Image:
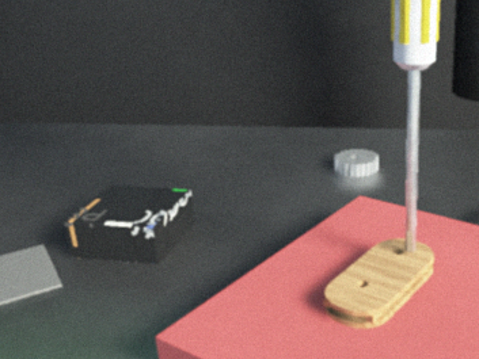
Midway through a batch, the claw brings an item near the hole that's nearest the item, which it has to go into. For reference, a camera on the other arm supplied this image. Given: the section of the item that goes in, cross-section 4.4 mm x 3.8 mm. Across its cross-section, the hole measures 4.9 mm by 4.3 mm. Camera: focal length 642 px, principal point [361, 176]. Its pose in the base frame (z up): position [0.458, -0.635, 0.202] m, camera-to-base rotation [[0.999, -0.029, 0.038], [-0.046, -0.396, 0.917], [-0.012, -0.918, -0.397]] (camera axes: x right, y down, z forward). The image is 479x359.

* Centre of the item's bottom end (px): [410, 250]
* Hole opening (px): [398, 251]
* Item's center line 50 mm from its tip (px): [412, 135]
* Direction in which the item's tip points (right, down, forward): [0.01, 0.92, 0.40]
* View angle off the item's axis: 60.1°
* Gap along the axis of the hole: 1.1 mm
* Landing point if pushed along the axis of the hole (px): [410, 252]
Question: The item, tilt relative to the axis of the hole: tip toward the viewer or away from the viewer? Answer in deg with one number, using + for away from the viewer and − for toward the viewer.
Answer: 0.0
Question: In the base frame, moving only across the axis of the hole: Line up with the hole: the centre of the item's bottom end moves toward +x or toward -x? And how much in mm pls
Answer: -x, 4.8 mm
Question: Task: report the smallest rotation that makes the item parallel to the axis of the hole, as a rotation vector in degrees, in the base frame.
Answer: [0, 0, 0]
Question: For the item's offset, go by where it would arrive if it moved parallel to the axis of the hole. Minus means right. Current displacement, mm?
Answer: -4.8 mm
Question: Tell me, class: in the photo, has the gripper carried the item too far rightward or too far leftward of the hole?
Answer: It has carried it too far rightward.
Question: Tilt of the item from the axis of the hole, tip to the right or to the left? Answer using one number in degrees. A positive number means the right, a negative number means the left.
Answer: 0.0
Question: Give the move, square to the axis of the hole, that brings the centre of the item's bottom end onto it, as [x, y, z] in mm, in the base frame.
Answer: [-4.8, 0.9, 0.0]
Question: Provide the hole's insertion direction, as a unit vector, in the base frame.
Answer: [0.00, 0.00, -1.00]
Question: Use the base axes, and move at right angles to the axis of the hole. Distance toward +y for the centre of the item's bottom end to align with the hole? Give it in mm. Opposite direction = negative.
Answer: 0.9
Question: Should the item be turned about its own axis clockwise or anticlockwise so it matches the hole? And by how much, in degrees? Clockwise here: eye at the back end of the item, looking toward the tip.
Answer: Unclear from this view: somewhere between 65.0° clockwise and 6.0° clockwise. A closer look or another angle would help.
